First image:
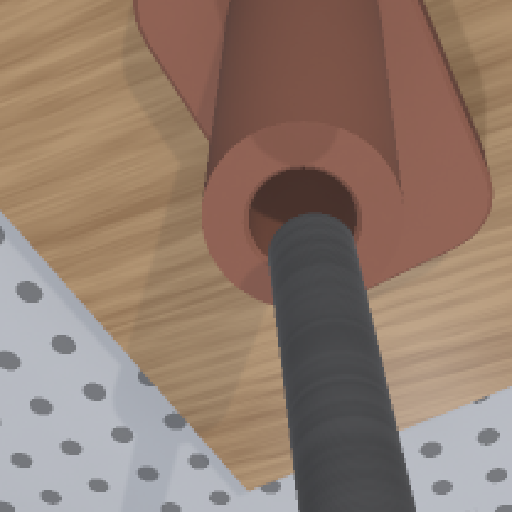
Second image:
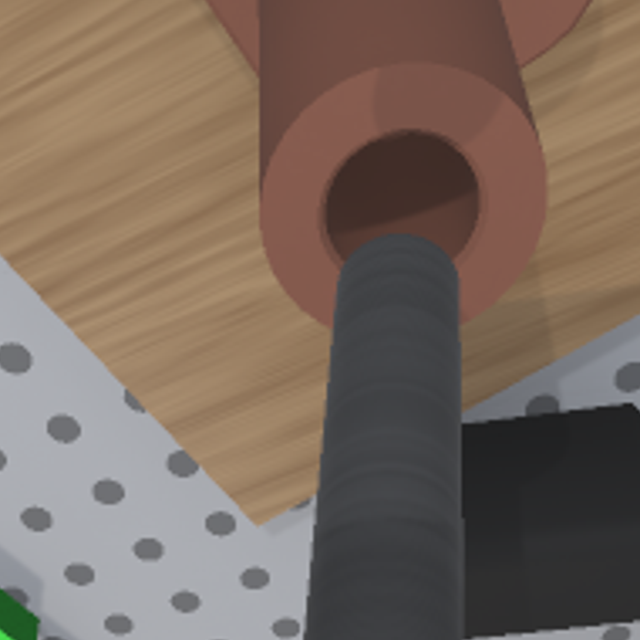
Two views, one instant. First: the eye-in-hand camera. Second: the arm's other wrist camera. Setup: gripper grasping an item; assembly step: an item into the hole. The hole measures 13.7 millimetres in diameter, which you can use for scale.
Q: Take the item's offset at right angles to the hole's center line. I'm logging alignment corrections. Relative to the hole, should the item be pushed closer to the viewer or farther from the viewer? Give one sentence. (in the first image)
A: It should be pushed farther from the viewer.
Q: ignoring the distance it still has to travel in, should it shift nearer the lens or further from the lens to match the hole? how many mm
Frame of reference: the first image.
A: further from the lens, 1.6 mm
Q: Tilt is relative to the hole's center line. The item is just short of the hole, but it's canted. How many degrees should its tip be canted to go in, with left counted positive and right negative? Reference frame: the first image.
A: -5°
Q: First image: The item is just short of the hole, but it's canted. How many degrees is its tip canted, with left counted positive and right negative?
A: +5°
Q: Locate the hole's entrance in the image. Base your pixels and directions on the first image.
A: (302, 223)
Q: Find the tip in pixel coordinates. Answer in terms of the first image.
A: (311, 248)
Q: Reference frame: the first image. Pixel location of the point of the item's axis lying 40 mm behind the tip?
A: (353, 493)
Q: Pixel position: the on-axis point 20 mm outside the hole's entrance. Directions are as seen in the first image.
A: (302, 321)
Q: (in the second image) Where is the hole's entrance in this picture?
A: (402, 215)
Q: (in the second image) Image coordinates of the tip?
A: (398, 283)
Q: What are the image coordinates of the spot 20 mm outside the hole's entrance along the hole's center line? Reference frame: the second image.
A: (421, 348)
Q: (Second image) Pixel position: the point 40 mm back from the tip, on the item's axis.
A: (383, 627)
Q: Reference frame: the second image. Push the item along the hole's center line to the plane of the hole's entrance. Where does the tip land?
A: (391, 233)
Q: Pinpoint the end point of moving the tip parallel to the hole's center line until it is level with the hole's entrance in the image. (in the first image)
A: (310, 211)
